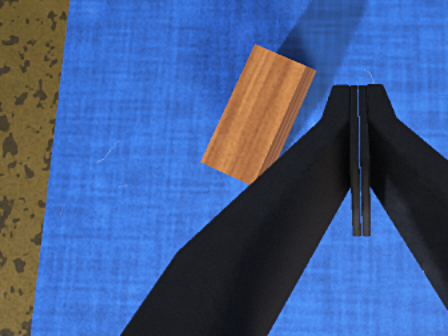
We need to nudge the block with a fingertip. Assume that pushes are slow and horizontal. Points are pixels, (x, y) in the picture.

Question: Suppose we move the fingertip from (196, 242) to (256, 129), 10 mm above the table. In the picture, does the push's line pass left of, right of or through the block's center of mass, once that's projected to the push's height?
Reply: Through it

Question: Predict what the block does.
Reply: It slides along with almost no turn.
